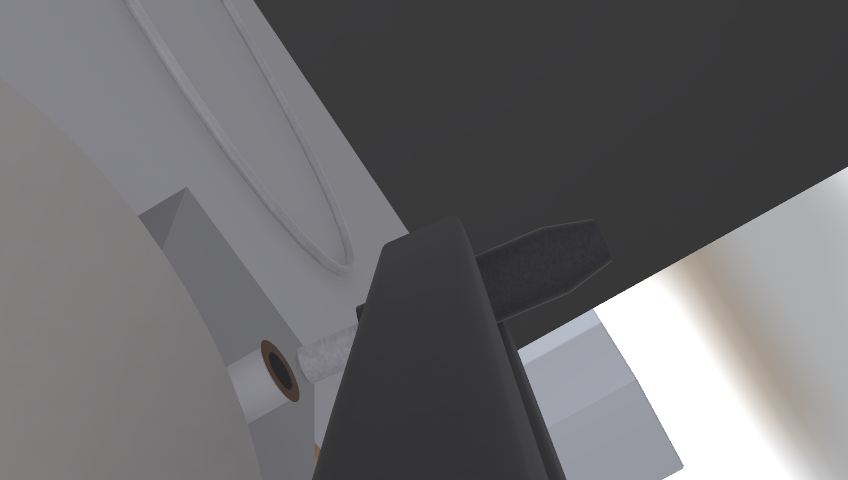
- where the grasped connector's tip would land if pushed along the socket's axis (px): x=285, y=376
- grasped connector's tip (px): x=300, y=368
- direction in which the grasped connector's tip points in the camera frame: [-0.92, 0.39, 0.08]
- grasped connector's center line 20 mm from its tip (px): x=428, y=313
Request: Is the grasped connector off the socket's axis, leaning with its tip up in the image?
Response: yes
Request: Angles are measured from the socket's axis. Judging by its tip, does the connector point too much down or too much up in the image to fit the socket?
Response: up
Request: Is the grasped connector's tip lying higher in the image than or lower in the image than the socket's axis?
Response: lower
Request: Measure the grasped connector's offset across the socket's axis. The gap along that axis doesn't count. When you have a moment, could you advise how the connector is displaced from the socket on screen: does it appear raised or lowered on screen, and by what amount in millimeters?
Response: Lowered, 1 mm
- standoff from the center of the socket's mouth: 3 mm
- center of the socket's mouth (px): x=280, y=370
